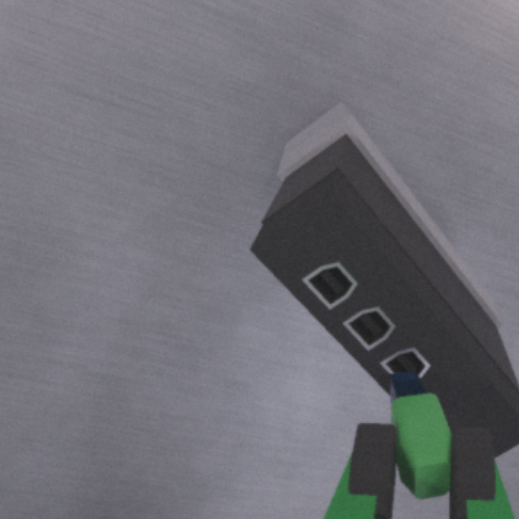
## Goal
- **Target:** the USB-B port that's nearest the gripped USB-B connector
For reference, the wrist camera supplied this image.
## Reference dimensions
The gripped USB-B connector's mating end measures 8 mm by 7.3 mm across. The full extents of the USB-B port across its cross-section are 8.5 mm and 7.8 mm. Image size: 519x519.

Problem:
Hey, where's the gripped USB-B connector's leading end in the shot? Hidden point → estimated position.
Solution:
[404, 384]
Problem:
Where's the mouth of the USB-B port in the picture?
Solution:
[407, 366]
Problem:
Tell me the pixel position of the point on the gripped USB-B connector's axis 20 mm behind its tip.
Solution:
[421, 442]
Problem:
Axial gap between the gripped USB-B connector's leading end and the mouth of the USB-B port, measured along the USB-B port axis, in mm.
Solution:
3.9 mm
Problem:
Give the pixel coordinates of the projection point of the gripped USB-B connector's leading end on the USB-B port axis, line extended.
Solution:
[407, 376]
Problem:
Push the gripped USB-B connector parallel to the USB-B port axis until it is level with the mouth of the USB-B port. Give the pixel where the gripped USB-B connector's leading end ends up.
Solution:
[403, 374]
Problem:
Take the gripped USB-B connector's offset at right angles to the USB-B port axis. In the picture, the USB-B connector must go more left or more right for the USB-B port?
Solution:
More right
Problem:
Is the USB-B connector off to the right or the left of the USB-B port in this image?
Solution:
The left
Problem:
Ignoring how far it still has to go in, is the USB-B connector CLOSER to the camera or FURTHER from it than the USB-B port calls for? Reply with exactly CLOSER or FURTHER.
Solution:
FURTHER
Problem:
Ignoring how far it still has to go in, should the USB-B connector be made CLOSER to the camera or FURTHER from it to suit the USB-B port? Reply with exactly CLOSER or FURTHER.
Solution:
CLOSER
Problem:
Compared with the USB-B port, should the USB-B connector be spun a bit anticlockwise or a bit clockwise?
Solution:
anticlockwise
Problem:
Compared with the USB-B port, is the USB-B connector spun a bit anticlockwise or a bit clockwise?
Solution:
clockwise
